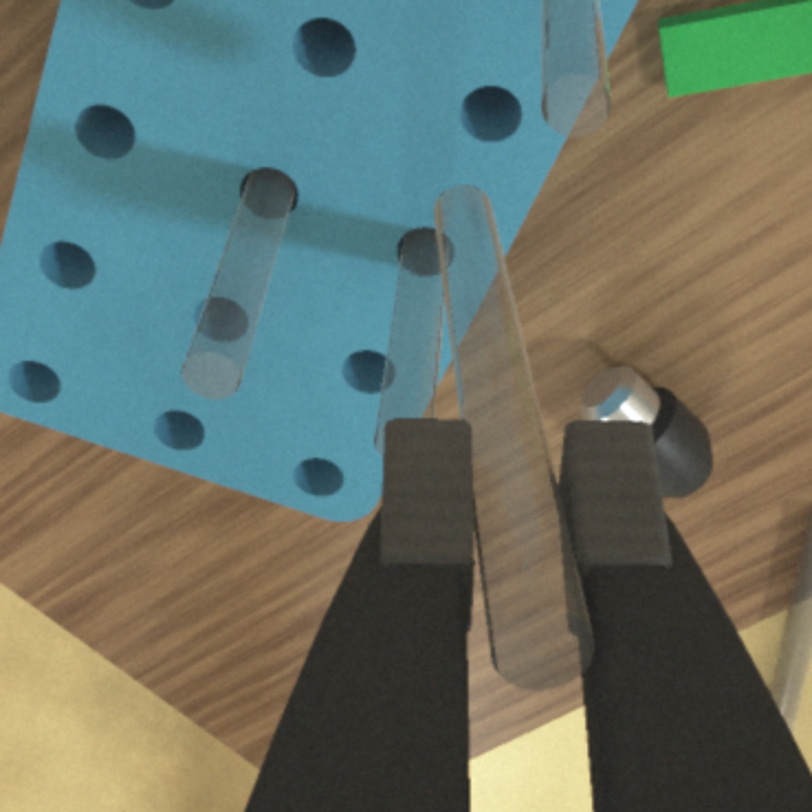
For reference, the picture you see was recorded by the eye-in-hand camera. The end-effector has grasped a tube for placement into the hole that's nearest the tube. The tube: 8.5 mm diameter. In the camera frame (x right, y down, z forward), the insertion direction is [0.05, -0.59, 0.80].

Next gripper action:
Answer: Swing the tube's back end 5.8° left and 8.5° to the far side, pivoting on its tip. Shift the tube 3 mm right and 2 mm to the far side. Then push it straight in.
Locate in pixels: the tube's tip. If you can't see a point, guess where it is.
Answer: [462, 210]
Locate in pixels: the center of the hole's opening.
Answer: [491, 114]
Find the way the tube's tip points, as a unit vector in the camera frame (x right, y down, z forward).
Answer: [-0.05, -0.47, 0.88]
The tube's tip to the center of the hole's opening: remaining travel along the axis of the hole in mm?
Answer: 35 mm
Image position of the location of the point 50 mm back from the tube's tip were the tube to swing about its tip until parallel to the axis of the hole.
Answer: [444, 431]
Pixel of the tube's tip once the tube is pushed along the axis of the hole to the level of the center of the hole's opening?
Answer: [471, 101]
